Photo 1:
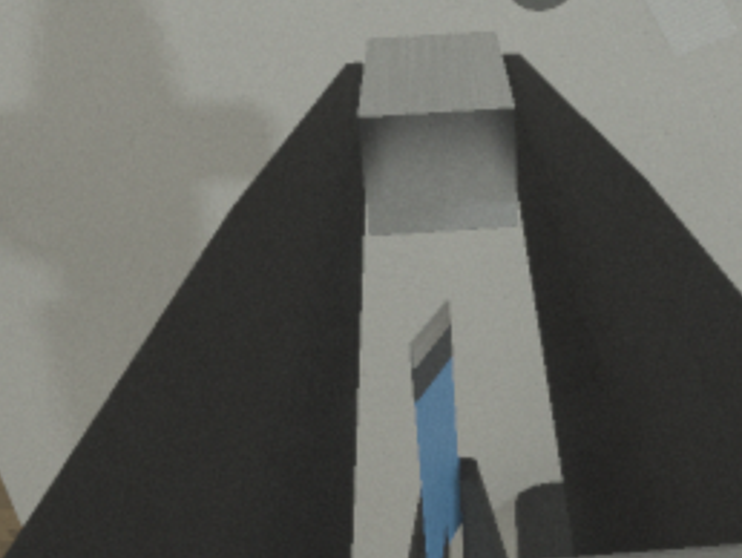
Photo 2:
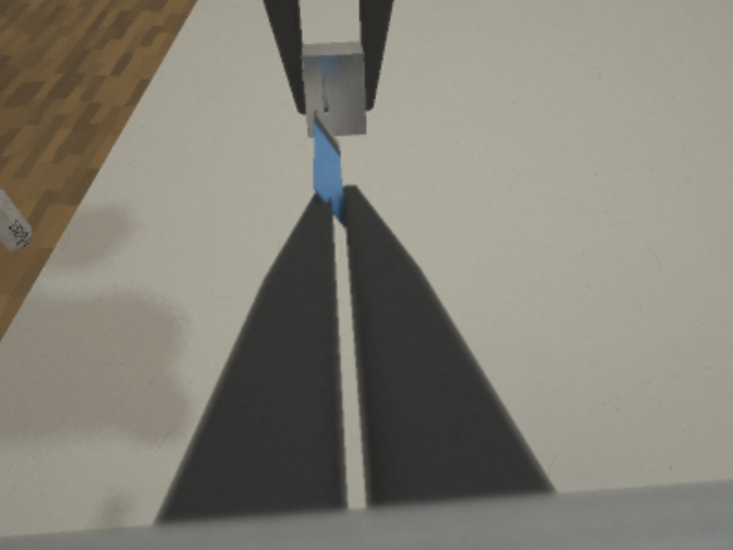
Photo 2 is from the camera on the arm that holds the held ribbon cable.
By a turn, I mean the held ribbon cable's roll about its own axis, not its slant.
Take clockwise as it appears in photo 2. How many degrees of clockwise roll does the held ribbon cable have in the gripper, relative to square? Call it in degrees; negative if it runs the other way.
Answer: -31

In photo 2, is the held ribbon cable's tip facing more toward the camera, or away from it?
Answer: Away
